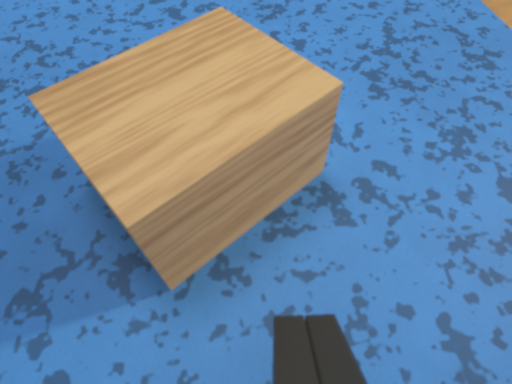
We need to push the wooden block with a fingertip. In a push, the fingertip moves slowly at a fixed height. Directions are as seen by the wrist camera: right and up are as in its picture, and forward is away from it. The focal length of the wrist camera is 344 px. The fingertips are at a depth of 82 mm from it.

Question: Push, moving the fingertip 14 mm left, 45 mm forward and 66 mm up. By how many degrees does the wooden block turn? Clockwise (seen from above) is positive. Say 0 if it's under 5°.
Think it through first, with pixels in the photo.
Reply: The push goes from (304, 345) to (249, 113).
In the photo, it goes mostly up.
The center of mass is at (197, 139). Projected to the push's height, it's at (194, 126).
The push's line passes right of the center of mass.
Pushing up, right of the center of mass, turns it counterclockwise.
Answer: -29

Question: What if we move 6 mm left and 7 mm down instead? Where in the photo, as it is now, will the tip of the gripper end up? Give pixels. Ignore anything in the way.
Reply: (278, 374)

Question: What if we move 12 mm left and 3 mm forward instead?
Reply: (255, 340)

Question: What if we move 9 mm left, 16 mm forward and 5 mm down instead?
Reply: (263, 338)

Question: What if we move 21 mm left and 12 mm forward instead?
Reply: (222, 324)
